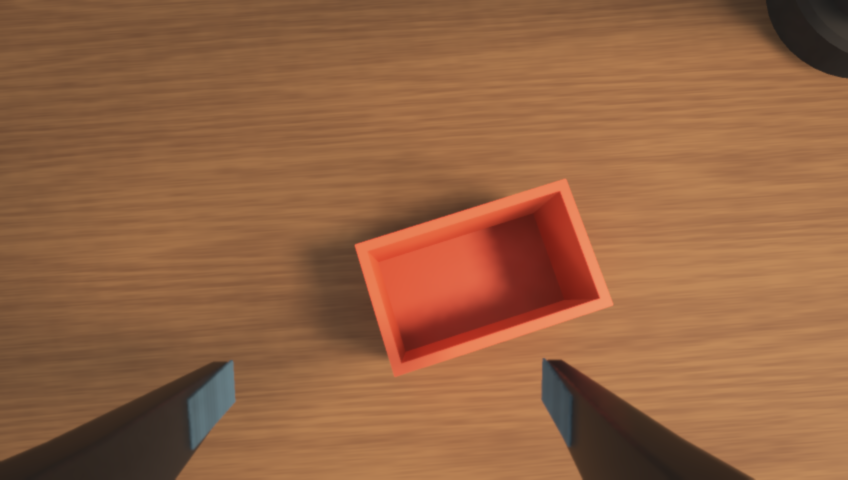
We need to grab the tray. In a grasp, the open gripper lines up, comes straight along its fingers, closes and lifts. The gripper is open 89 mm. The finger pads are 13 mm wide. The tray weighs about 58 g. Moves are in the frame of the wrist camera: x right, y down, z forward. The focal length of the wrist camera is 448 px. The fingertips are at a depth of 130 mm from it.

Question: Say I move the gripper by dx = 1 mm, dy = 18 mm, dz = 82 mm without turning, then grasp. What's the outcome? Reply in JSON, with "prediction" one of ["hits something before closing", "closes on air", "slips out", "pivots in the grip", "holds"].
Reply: {"prediction": "slips out"}

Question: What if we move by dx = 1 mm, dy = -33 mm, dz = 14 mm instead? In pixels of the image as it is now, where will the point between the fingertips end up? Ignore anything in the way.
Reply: [394, 262]

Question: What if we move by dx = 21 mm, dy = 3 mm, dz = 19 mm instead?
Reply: [455, 370]

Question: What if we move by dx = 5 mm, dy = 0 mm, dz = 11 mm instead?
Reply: [405, 368]

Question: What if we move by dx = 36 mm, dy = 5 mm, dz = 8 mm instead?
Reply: [506, 386]

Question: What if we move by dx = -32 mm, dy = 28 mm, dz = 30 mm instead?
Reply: [304, 432]

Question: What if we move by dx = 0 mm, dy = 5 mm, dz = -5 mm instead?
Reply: [386, 401]

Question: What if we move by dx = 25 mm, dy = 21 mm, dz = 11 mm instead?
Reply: [472, 435]
